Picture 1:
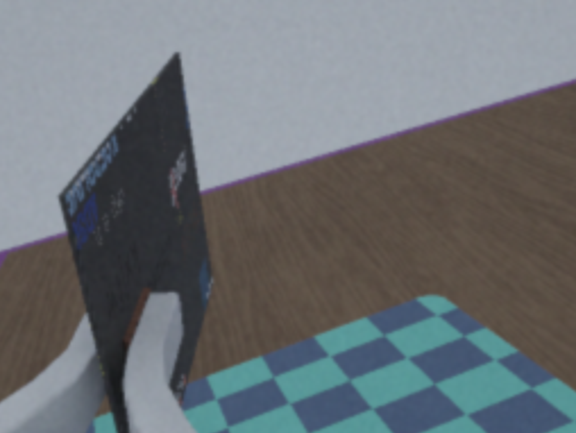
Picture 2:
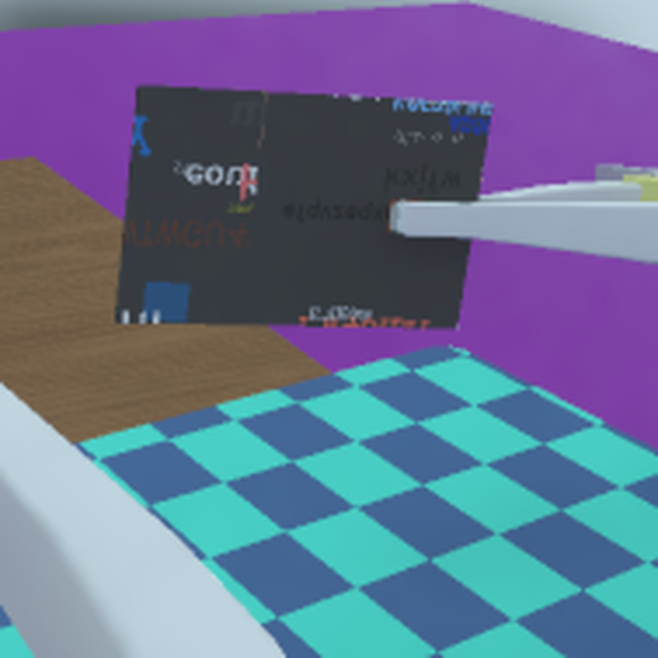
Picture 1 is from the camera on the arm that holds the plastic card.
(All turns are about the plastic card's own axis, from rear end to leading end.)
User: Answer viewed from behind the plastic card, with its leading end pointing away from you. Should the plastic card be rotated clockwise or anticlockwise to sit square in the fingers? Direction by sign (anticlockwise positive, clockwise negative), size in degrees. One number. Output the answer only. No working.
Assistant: -4
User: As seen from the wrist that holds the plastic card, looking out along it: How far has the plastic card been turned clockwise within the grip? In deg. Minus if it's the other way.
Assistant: -4
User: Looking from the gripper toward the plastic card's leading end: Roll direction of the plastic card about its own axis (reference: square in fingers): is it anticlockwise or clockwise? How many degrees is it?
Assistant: anticlockwise, 4°
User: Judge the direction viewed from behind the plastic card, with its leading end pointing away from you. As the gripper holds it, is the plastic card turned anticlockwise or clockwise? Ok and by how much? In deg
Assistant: anticlockwise, 4°
